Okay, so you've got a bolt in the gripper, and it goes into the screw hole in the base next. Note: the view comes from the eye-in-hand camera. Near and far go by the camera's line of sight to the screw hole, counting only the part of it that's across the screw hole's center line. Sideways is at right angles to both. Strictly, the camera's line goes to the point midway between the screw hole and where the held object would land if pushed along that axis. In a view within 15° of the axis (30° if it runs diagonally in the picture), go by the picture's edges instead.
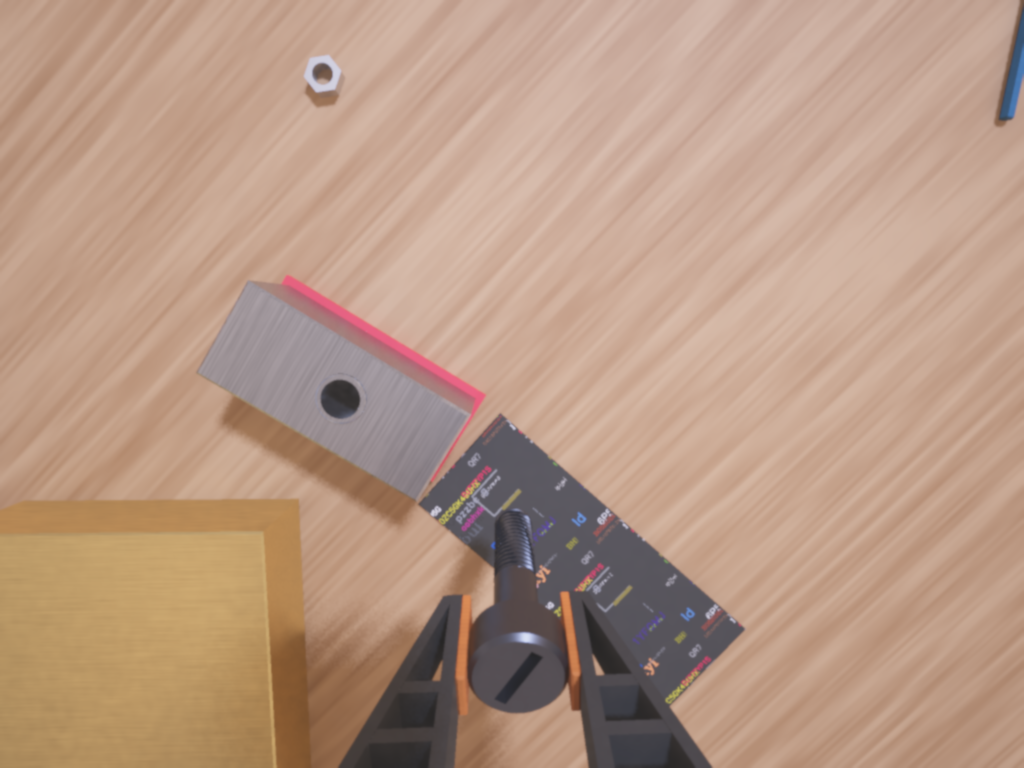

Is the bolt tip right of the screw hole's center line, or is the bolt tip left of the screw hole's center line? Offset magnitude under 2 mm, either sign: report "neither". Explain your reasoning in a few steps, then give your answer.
Tip at (513, 523), screw hole at (340, 399)
Gap along the axis ≈ 4.3 mm
Pushed straight in, it lands at (513, 517)
Its miss has a component of 207.3 px right
Scale that way ≈ 3.75 px/mm
Offset = 207.3 / 3.75 = 55.3 mm
=> right
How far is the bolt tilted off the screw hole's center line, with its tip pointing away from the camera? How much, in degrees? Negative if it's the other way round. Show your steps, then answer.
Tip at (513, 523)
50 mm back along its center line: (518, 673)
If it were straight, that would be at (519, 622)
The difference has a component of 50.7 px away from the camera
At about 5.23 px/mm, that's 50.7 / 5.23 = 9.7 mm
Its back end leans asin(9.7 / 50) = 11° that way, so its tip points toward the camera
=> -11
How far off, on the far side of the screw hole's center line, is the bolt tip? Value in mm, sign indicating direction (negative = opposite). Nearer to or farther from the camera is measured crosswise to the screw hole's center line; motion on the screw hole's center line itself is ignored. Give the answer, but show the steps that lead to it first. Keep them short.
Tip at (513, 523), screw hole at (340, 399)
Gap along the axis ≈ 4.3 mm
Pushed straight in, it lands at (513, 517)
Its miss has a component of 32.9 px away from the camera
Scale that way ≈ 3.66 px/mm
Offset = 32.9 / 3.66 = 9.0 mm
=> 9.0
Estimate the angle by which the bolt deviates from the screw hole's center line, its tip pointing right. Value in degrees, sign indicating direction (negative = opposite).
-5
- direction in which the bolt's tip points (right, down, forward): [-0.02, -0.33, 0.94]
